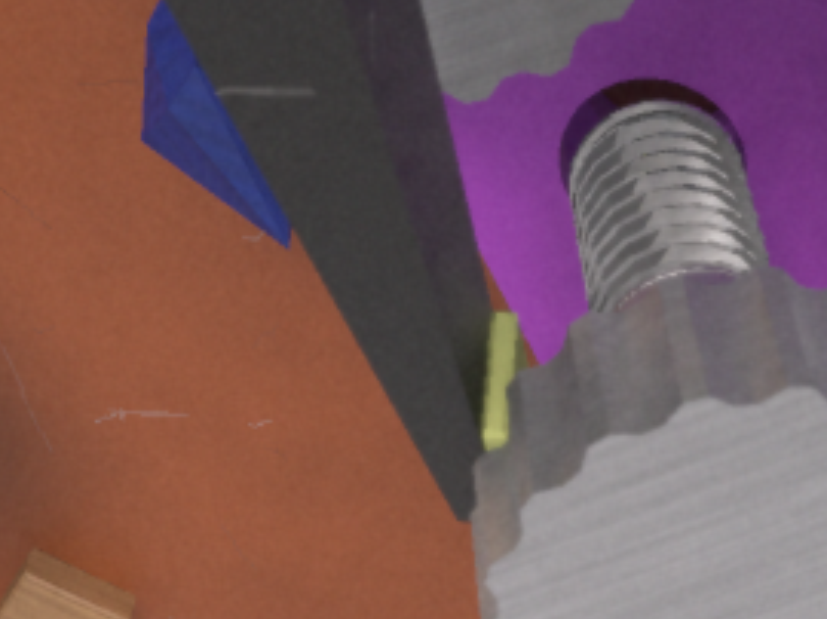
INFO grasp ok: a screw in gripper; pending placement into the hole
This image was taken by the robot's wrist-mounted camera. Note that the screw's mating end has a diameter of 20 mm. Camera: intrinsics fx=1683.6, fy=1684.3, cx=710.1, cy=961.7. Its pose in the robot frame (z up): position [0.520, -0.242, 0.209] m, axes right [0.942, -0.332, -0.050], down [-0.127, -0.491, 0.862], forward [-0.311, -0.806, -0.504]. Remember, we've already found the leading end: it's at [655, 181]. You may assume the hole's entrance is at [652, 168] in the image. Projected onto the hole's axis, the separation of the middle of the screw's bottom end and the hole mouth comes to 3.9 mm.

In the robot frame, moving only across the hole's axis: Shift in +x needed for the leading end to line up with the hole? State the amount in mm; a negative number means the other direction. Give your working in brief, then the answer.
Move right ≈ -0.4 mm, along [0.89, -0.45, 0.00]
Move away from the camera ≈ 1.1 mm, along [-0.45, -0.89, 0.00]
x: -0.4 × 0.89 + 1.1 × -0.45 = -0.9 mm
=> -0.9

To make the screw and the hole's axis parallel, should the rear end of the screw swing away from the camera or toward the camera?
away

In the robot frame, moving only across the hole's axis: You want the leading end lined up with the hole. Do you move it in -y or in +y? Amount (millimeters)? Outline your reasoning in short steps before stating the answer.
Move right ≈ -0.4 mm, along [0.89, -0.45, 0.00]
Move away from the camera ≈ 1.1 mm, along [-0.45, -0.89, 0.00]
y: -0.4 × -0.45 + 1.1 × -0.89 = -0.8 mm
=> -y, 0.8 mm

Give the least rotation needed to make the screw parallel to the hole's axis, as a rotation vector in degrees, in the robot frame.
[-1, -11, 0]

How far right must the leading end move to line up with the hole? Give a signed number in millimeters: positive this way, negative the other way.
-0.4

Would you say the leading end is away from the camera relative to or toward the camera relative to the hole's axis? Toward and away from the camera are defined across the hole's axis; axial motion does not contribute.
toward

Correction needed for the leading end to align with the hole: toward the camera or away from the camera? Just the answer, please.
away

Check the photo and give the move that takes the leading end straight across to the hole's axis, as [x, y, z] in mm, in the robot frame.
[-0.9, -0.8, 0.0]
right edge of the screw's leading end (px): [734, 184]
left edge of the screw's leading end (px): [574, 178]
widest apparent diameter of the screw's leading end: 163 px
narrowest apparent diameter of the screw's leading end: 149 px
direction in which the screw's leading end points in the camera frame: [-0.14, -0.83, 0.54]
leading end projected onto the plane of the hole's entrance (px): [657, 159]
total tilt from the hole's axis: 12°
